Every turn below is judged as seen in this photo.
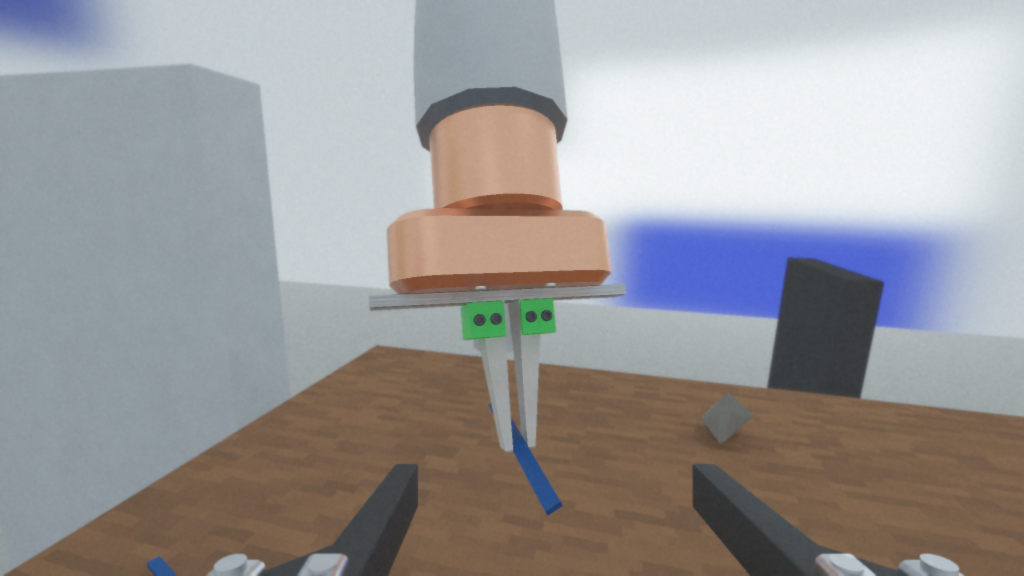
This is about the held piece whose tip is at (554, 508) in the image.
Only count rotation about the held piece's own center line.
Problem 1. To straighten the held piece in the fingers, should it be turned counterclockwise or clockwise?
clockwise
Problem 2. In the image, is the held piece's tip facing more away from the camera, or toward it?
toward
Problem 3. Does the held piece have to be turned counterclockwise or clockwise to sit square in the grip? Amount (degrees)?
27° clockwise
